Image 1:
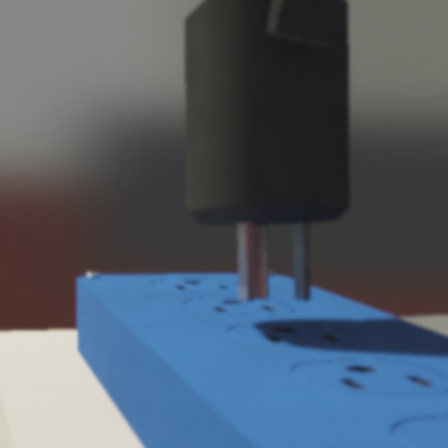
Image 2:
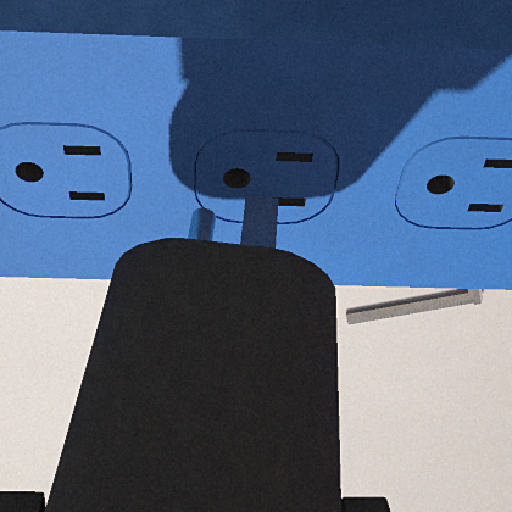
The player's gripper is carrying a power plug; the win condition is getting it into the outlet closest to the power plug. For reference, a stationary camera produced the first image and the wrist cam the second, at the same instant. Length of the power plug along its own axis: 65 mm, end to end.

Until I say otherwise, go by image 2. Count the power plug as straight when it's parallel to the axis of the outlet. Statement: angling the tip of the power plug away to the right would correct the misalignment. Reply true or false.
false
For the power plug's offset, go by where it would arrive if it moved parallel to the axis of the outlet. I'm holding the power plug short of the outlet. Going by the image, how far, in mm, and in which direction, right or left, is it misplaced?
6.7 mm, left
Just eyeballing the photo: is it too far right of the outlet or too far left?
It's too far left.
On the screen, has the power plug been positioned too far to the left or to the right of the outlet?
It has been positioned too far to the left.
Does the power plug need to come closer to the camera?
Yes.
